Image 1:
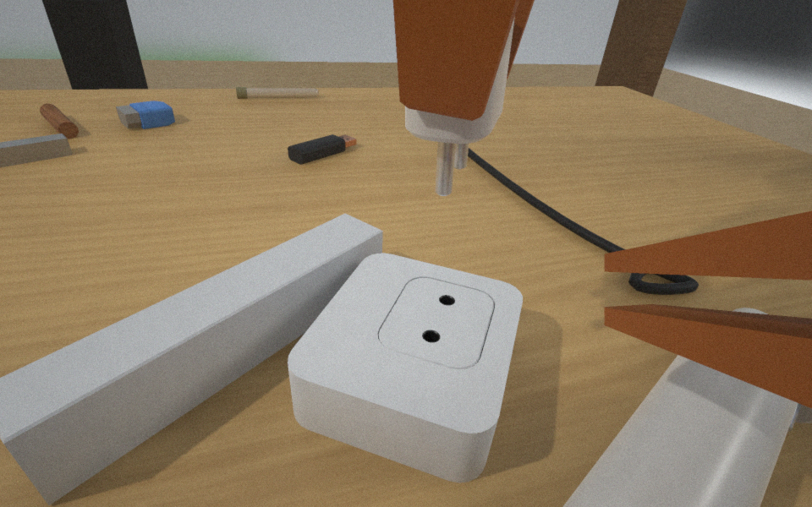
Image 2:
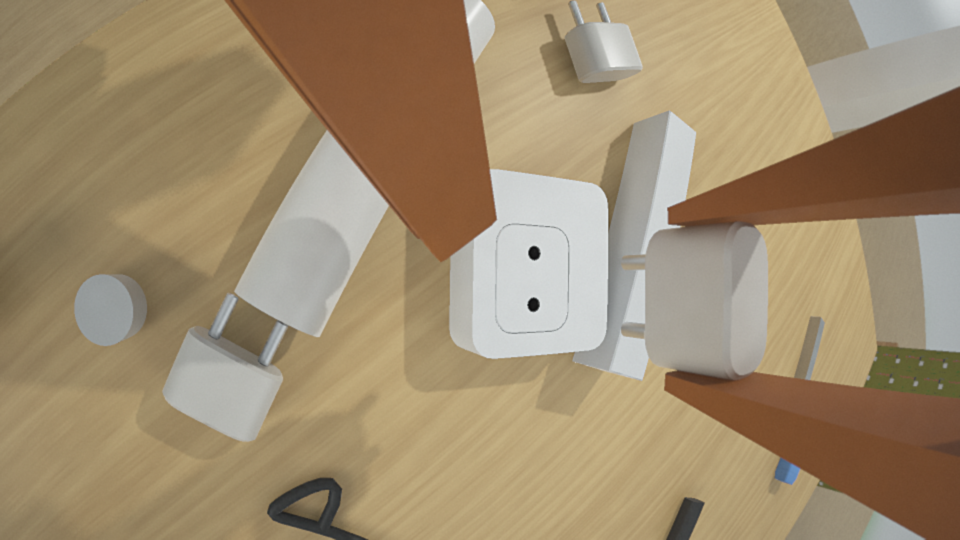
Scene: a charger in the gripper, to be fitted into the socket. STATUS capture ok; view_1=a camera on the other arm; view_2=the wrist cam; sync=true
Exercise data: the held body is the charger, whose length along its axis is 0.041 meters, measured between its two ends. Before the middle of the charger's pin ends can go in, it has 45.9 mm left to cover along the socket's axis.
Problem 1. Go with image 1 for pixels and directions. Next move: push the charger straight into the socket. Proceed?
Not yet. Swing the charger's back end 2.6° right, pivoting on its tip. Move the charger 1.8 mm right and 4.8 mm to the near side. Then push it straight in.
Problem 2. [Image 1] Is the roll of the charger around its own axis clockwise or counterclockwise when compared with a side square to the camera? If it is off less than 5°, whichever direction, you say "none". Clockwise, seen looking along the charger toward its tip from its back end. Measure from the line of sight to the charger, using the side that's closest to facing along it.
clockwise
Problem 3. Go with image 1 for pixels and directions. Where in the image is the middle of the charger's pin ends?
x=451, y=179
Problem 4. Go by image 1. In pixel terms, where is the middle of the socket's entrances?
x=439, y=317
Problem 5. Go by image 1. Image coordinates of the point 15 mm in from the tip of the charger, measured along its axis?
x=455, y=125
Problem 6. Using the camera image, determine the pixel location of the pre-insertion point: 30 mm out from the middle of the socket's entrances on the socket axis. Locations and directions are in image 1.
x=450, y=238
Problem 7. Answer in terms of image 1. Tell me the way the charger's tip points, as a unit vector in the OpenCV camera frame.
[-0.02, 0.84, 0.55]
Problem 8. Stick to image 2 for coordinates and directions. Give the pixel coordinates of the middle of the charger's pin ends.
x=625, y=296
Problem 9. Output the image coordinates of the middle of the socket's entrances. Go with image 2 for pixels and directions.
x=534, y=278
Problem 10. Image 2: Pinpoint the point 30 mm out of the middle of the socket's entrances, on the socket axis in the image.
x=584, y=279
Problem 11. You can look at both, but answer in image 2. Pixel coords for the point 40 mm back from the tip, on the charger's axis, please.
x=747, y=300
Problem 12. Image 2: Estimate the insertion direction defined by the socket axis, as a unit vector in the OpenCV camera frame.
[-0.42, 0.01, 0.91]
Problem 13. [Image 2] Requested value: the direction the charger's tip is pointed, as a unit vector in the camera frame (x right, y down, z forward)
[-0.46, 0.01, 0.89]
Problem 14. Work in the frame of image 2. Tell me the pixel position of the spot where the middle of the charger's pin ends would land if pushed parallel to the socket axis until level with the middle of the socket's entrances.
x=539, y=290
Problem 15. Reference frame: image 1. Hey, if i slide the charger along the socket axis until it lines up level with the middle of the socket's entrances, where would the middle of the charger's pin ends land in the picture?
x=435, y=307
